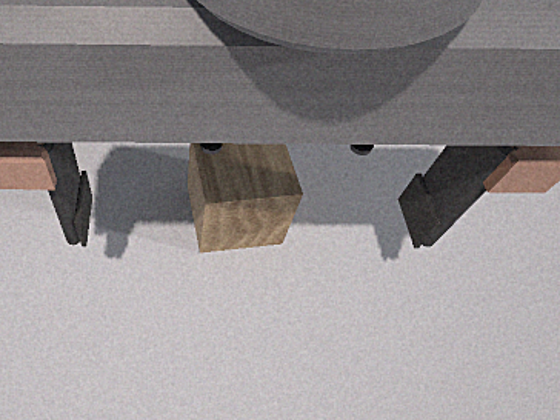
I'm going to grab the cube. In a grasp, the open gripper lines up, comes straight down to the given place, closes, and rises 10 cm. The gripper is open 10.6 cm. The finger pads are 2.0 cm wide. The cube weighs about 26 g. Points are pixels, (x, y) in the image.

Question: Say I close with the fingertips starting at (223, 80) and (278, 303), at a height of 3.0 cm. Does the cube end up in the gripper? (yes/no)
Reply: yes
